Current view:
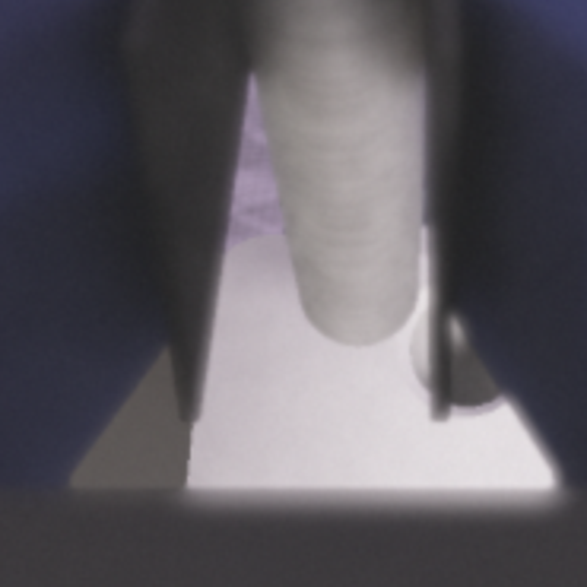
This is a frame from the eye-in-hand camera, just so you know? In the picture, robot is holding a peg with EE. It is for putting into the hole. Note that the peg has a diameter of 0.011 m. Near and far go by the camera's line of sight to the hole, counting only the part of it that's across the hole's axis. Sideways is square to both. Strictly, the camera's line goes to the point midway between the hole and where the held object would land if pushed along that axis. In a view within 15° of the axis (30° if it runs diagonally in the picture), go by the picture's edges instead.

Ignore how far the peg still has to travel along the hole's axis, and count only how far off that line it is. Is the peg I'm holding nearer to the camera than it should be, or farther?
It's farther than it should be.
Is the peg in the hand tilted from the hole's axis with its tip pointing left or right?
left
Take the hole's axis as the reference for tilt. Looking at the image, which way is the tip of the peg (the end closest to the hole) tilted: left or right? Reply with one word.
left
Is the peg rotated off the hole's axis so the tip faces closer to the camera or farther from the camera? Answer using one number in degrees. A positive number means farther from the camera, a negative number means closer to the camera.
5
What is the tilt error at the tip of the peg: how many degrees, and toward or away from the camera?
5° away from the camera
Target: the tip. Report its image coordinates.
[359, 284]
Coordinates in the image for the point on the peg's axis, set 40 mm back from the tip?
[340, 81]
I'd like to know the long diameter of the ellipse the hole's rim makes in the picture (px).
120 px
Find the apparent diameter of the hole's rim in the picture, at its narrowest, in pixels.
116 px
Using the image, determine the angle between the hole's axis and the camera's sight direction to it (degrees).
18 degrees
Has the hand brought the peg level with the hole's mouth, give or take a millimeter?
no
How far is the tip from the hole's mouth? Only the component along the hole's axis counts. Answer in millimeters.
14.2 mm
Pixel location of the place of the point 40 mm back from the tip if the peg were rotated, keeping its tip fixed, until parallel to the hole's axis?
[241, 78]
